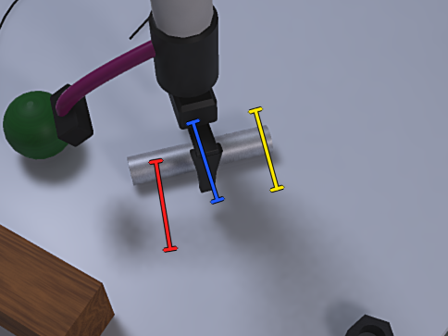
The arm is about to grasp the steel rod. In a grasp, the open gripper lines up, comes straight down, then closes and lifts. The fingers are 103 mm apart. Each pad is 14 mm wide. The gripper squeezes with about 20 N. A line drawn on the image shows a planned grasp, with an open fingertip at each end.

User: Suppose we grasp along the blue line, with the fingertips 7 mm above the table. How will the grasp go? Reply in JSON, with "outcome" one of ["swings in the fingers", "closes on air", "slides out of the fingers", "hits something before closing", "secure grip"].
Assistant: {"outcome": "secure grip"}
